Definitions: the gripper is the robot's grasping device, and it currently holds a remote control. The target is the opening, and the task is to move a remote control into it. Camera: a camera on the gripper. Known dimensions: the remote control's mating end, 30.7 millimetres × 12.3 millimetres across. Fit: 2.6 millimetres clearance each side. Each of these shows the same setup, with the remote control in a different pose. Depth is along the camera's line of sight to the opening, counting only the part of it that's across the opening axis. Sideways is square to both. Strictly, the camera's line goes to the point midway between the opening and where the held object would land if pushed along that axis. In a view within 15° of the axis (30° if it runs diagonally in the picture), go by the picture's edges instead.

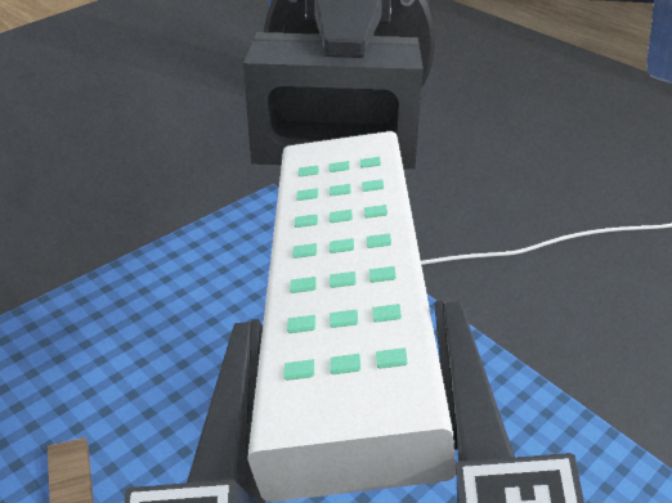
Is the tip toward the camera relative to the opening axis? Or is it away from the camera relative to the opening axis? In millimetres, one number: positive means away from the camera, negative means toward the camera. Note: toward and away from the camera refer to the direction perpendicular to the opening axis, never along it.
7.0

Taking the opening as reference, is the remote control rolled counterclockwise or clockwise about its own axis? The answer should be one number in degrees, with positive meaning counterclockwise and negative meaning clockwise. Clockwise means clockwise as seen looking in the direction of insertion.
9.2
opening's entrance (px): [333, 118]
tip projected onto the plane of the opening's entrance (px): [343, 143]
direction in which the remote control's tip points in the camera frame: [-0.04, -0.61, 0.79]

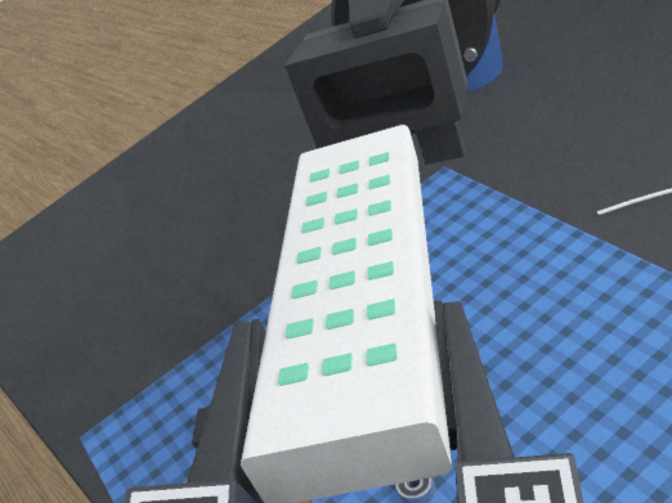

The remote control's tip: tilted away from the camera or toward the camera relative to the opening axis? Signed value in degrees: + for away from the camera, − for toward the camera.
6.3

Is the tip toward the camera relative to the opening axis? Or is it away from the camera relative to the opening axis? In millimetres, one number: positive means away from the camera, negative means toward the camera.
4.3

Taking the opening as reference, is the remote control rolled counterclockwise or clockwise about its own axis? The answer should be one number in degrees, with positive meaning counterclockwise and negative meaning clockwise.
-1.2
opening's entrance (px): [372, 92]
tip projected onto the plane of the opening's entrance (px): [378, 109]
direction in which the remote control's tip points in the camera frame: [0.01, -0.61, 0.79]

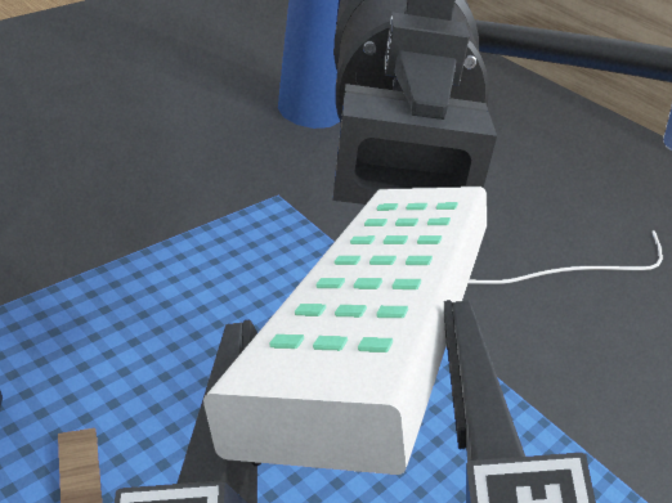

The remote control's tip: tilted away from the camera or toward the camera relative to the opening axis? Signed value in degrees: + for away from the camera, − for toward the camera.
12.3

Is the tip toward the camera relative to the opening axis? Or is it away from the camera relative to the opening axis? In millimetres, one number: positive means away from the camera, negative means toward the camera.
-2.0

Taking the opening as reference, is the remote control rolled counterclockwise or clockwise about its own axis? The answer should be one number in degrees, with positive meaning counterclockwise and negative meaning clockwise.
15.2
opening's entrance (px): [412, 169]
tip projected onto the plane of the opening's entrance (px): [424, 161]
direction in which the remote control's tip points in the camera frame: [0.26, -0.44, 0.86]

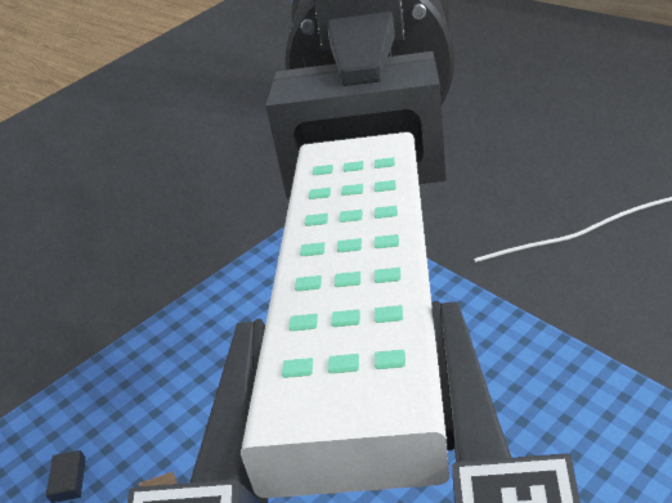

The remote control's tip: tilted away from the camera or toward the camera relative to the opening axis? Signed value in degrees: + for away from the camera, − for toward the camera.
0.0

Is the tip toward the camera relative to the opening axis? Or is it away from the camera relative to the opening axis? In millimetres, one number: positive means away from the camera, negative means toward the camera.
0.0

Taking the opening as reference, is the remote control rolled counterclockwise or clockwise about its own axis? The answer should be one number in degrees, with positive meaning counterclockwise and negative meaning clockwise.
0.0
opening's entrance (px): [359, 144]
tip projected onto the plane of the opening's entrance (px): [359, 144]
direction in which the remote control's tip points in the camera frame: [0.01, -0.61, 0.79]

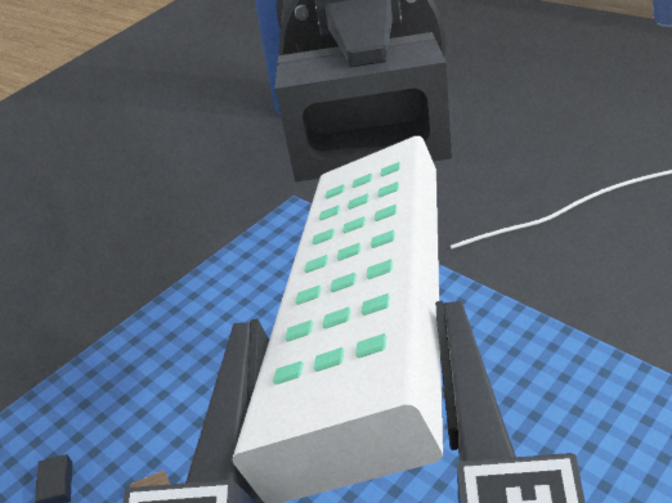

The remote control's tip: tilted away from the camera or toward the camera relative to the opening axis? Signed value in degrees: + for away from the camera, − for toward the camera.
4.9

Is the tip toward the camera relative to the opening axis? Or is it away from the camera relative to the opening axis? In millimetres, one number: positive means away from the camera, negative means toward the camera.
7.6

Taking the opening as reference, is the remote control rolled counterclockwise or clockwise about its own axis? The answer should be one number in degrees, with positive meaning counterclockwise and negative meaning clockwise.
17.4
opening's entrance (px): [366, 125]
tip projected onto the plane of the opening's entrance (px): [372, 149]
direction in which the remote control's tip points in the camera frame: [0.07, -0.56, 0.82]

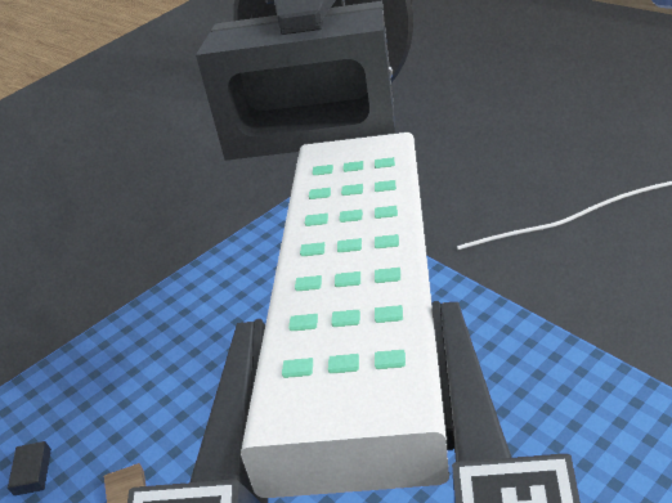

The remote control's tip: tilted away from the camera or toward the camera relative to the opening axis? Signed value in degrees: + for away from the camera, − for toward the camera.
0.0

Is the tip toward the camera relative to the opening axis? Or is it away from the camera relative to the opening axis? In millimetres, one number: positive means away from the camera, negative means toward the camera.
13.3

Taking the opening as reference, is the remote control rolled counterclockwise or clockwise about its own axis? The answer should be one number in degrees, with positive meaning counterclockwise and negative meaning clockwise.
0.0
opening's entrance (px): [299, 99]
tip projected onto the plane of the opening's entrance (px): [358, 155]
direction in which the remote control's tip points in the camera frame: [0.01, -0.61, 0.79]

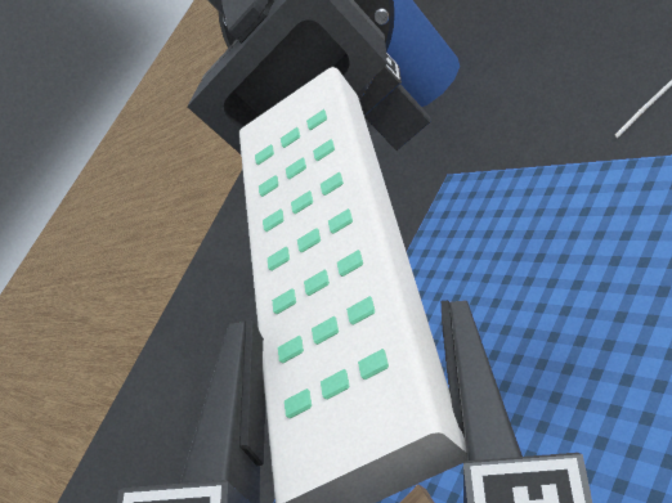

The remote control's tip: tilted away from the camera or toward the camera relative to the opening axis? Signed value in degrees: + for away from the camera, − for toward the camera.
-8.7

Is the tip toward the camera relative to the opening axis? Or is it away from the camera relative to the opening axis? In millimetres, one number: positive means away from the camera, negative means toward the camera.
2.7

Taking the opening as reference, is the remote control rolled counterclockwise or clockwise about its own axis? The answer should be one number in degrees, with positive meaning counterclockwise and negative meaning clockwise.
-10.2
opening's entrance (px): [285, 85]
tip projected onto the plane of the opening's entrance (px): [301, 100]
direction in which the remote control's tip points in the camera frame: [-0.17, -0.74, 0.65]

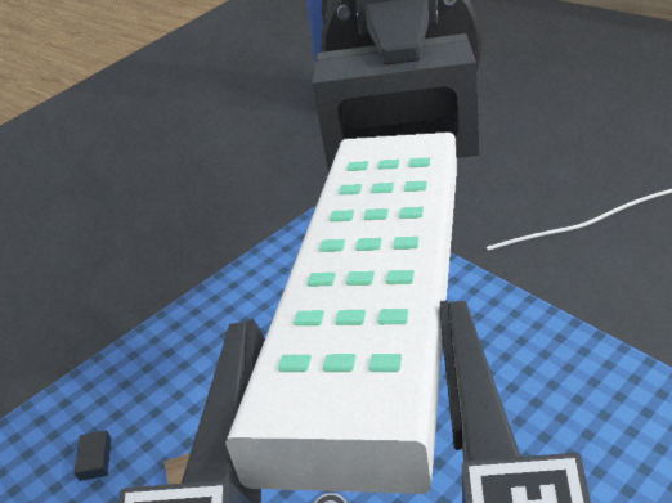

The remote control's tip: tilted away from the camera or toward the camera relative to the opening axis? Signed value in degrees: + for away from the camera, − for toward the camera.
0.0

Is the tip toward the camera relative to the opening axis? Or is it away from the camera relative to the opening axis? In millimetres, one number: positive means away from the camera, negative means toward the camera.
-0.8

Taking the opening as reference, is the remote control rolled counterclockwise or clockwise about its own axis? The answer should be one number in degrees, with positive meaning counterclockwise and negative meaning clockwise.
0.0
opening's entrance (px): [398, 120]
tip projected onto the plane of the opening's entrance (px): [395, 118]
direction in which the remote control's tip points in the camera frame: [0.14, -0.62, 0.77]
